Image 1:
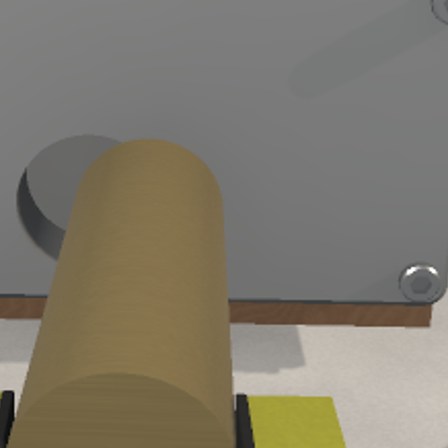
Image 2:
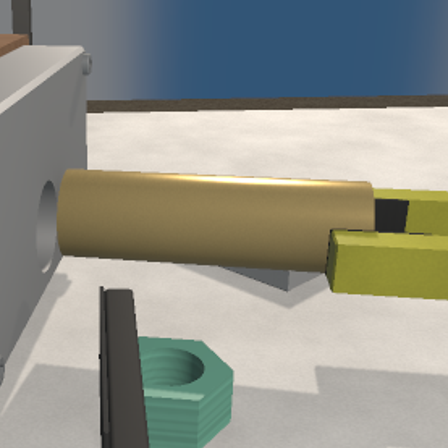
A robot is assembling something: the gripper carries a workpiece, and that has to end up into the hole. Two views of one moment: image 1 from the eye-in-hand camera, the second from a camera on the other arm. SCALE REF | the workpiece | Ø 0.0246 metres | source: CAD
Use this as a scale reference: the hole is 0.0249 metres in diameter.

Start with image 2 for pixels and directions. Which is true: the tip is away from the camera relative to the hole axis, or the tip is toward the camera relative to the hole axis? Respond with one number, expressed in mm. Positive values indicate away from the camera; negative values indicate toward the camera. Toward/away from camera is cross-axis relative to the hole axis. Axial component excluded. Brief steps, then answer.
Image 2: tip at (67, 212), hole at (47, 226)
Image 1: tip at (148, 210), hole at (89, 205)
Let g be the gap along the axis, d the offset away from image 2's camera, and s the offset downward in image 2
s ≈ -4.1 mm
In image 2 it looks 5.4 mm out along the axis: 0.98 g + 0.22 d = 5.4
In image 1 it looks 9.7 mm across the axis (right is positive): 0.98 d - 0.21 s = 9.7
Solving: g = 3.5 mm, d = 9.0 mm
So: 9.0

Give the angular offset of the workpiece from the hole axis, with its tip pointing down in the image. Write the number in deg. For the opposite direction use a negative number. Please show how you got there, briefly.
Tip at (67, 212)
50 mm back along its center line: (248, 222)
If it were straight, that would be at (248, 222)
The difference has a component of 0.3 px down in the image
At about 3.71 px/mm, that's 0.3 / 3.71 = 0.1 mm
Its tail end leans asin(0.1 / 50) = 0° that way
So: 0

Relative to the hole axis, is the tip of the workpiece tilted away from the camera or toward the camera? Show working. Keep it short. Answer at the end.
If it were straight, the workpiece would be seen about 79° from end-on
It's seen about 77° from end-on
Its tail end leans 79 - 77 = 2° toward the camera, so its tip points away from the camera
So: away

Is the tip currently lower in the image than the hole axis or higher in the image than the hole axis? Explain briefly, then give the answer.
Tip at (67, 212), hole at (47, 226)
Gap along the axis ≈ 3.5 mm
Pushed straight in, it lands at (55, 211)
Its miss has a component of 14.9 px up in the image
Scale that way ≈ 3.62 px/mm
Offset = 14.9 / 3.62 = 4.1 mm
So: higher
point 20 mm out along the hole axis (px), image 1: (82, 251)
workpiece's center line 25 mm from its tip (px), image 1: (142, 269)
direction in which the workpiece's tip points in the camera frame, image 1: [0.06, -0.42, 0.91]
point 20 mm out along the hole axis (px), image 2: (120, 230)
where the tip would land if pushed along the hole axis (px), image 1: (148, 203)

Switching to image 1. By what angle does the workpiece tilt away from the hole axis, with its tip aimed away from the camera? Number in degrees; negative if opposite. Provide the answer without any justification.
0
